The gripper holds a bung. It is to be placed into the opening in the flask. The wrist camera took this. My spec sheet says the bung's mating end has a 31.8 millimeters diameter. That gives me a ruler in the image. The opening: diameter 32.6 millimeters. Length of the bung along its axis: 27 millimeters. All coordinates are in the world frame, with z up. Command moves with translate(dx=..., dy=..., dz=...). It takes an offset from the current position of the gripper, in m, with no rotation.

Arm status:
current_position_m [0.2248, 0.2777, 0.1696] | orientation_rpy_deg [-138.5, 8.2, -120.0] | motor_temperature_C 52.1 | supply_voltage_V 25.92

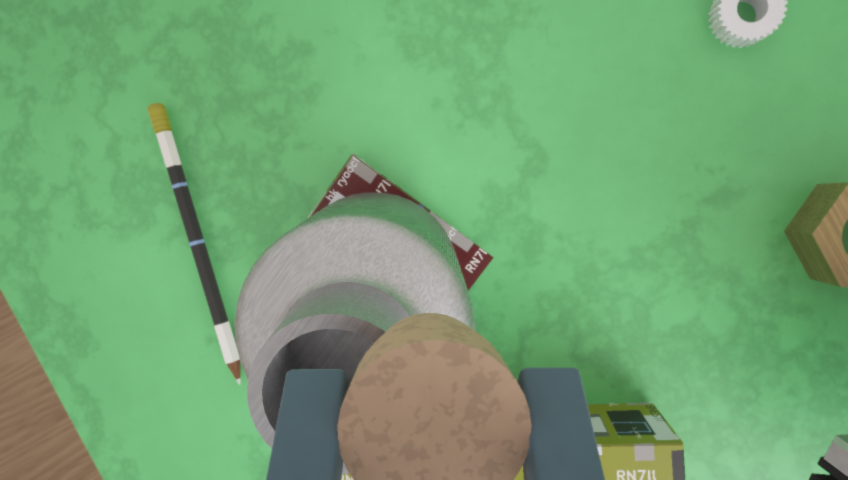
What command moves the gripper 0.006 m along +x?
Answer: translate(dx=0.0060, dy=0.0000, dz=0.0000)
